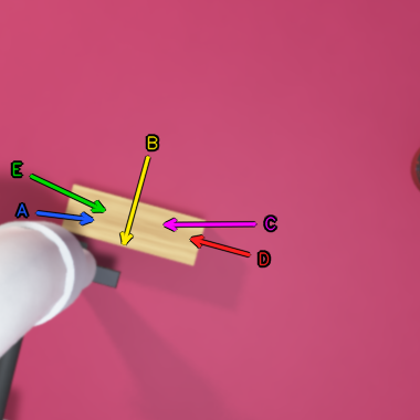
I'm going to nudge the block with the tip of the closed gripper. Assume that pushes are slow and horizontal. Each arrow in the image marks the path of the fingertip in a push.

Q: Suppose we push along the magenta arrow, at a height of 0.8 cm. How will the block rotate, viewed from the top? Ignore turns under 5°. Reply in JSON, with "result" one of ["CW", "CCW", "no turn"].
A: {"result": "no turn"}
